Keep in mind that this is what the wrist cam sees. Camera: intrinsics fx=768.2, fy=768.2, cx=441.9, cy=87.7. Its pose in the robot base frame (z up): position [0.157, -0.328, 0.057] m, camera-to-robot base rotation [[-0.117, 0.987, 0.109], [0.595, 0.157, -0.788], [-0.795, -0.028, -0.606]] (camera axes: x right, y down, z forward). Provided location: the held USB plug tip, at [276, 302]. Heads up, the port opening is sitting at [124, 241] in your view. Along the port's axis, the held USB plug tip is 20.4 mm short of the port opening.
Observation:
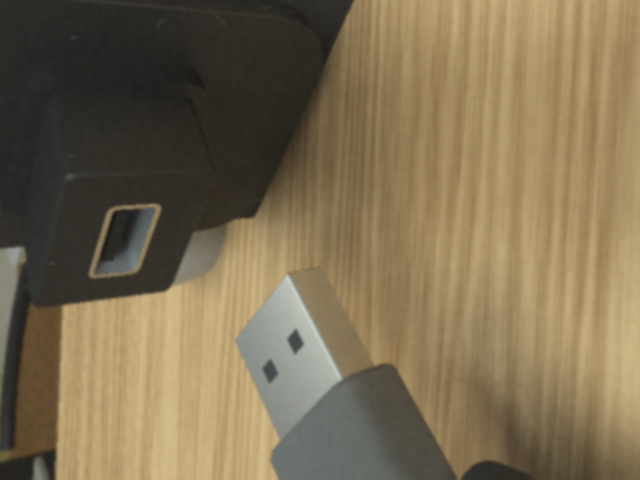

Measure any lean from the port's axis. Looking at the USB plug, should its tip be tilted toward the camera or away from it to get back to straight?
away

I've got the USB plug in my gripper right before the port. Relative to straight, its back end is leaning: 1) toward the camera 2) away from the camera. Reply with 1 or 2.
2

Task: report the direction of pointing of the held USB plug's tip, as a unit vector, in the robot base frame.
[-0.59, -0.79, 0.15]

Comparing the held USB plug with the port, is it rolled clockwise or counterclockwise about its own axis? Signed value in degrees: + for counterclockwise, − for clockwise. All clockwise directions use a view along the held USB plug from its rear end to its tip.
-9

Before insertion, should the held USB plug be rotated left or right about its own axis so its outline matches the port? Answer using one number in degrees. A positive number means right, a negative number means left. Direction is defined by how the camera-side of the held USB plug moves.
-9

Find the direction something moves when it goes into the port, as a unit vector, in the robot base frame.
[-0.55, -0.84, 0.00]

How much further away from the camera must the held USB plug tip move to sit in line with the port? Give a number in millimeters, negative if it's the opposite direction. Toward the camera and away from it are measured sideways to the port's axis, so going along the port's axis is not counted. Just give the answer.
+9.8

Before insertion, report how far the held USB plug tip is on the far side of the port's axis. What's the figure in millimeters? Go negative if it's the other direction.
-9.8

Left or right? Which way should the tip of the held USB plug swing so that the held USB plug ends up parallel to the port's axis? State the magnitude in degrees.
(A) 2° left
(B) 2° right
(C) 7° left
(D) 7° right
D

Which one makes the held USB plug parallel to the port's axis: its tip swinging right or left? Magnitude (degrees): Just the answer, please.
7° right
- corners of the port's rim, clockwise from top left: [113, 209], [156, 206], [134, 270], [92, 275]
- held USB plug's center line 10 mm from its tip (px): [320, 389]
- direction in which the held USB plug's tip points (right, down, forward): [-0.52, -0.71, 0.47]
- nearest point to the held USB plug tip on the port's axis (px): [159, 394]
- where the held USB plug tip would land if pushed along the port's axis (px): [224, 158]
